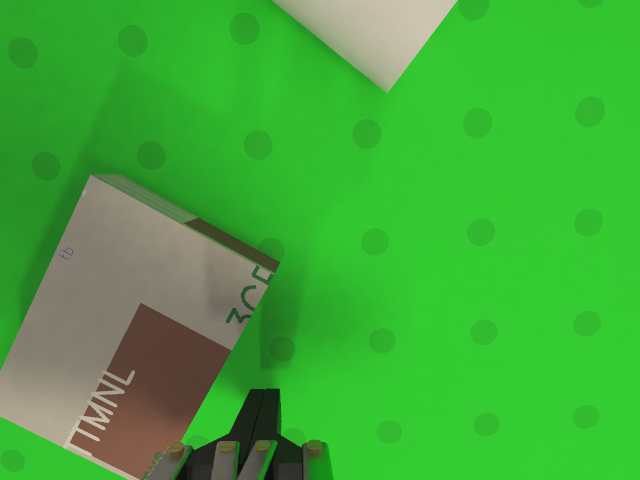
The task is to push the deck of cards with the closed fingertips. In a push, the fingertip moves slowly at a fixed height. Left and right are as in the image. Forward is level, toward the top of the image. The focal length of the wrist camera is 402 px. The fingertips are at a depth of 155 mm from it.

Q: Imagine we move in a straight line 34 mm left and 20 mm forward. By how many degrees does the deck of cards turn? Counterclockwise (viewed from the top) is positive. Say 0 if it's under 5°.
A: 0

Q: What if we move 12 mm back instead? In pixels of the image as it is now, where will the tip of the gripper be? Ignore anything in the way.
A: (266, 433)

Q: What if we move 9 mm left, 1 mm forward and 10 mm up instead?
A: (237, 417)
